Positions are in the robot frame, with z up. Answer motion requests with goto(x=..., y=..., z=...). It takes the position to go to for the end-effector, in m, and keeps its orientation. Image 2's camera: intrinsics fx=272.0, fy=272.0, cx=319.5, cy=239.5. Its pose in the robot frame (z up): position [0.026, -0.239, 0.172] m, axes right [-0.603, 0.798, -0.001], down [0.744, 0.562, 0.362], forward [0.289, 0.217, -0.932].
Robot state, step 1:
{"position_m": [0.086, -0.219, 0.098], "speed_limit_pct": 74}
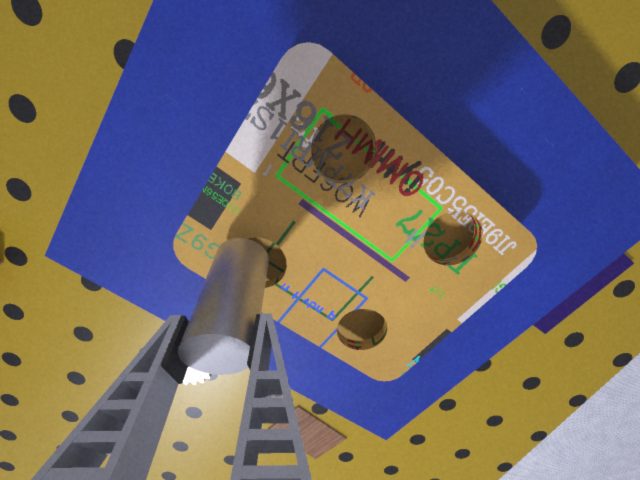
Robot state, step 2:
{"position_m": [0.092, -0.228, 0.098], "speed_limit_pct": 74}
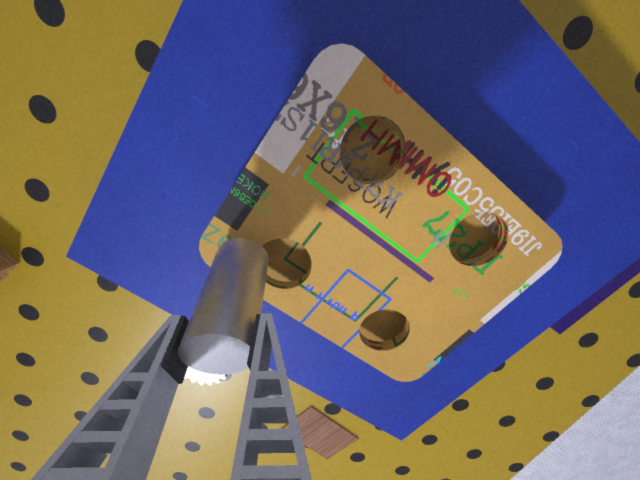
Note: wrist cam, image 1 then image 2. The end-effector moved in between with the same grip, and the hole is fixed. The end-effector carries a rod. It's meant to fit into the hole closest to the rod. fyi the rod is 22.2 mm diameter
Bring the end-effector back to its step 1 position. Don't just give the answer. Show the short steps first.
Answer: Now at [0.092, -0.228, 0.098]
Move by [-0.006, 0.009, 0.000]
x: 0.092 - 0.006 = 0.086
y: -0.228 + 0.009 = -0.219
z: 0.098 + 0.000 = 0.098
Final answer: goto(x=0.086, y=-0.219, z=0.098)
